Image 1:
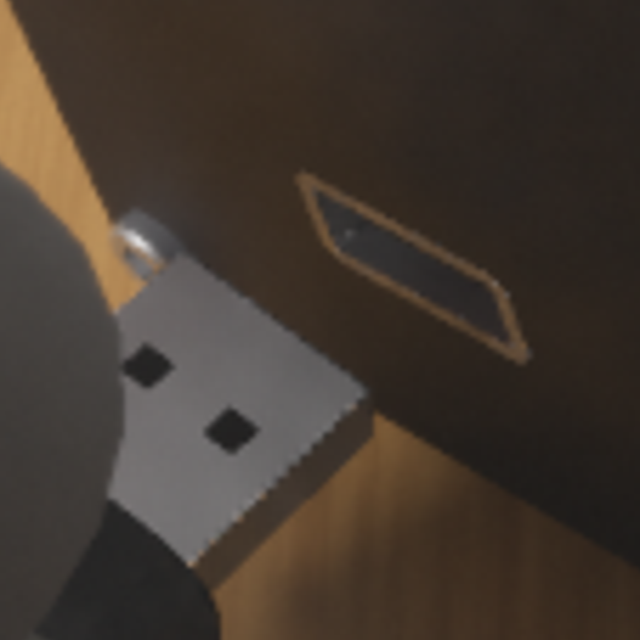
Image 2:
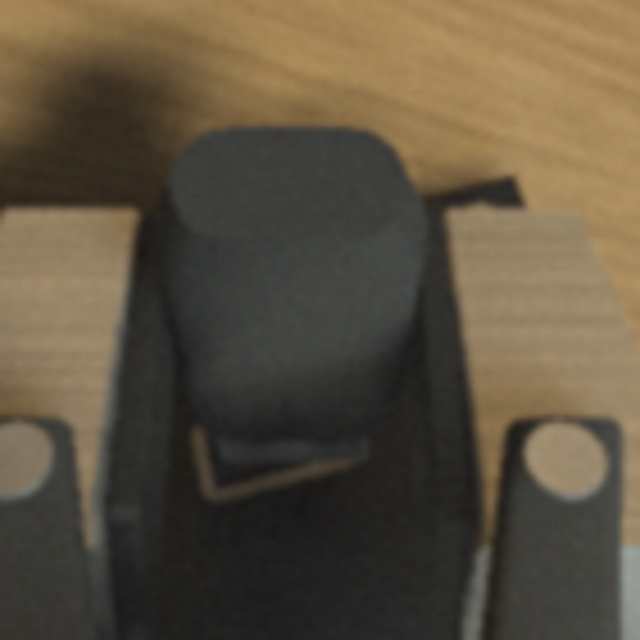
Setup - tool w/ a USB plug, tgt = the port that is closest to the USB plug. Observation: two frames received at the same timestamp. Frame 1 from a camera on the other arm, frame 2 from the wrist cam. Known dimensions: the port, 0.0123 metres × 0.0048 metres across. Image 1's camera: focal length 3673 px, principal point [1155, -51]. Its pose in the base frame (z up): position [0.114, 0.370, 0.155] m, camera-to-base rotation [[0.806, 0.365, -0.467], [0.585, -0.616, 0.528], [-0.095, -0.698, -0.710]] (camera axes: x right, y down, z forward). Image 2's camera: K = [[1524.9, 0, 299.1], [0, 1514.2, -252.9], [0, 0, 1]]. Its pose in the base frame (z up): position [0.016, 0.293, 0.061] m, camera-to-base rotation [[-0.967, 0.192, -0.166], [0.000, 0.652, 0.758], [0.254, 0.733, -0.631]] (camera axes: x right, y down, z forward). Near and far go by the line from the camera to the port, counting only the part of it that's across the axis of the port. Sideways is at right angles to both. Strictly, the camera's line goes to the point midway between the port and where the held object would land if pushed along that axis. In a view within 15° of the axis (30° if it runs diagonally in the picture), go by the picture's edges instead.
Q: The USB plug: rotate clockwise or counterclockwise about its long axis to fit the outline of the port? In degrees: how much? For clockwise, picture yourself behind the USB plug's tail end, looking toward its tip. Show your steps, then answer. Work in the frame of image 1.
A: Across its tip, its midline runs from [188, 270] to [376, 411]
Matched to the port, that would run from [194, 288] to [371, 393]
So it's rolled about 15° clockwise
Answer: counterclockwise, 15°

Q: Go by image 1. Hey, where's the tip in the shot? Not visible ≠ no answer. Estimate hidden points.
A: [281, 340]

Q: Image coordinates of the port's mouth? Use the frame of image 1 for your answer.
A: [412, 266]

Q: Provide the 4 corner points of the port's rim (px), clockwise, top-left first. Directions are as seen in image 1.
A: [310, 184], [493, 286], [515, 349], [335, 247]

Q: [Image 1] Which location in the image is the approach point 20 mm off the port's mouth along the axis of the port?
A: [108, 554]

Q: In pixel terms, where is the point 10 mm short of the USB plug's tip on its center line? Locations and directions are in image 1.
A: [125, 486]

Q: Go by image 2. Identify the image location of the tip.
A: [292, 433]

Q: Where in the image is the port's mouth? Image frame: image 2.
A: [277, 442]

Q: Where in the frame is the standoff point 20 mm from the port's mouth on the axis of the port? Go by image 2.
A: [275, 364]

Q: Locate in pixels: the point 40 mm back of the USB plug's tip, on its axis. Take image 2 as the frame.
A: [289, 238]

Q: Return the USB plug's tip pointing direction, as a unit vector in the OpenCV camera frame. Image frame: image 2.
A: [0.00, 0.65, 0.76]

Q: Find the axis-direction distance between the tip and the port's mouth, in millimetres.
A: 7.5 mm

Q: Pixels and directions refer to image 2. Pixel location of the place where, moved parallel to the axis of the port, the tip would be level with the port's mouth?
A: [292, 459]

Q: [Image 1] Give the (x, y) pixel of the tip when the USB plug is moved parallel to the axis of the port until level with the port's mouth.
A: [390, 237]
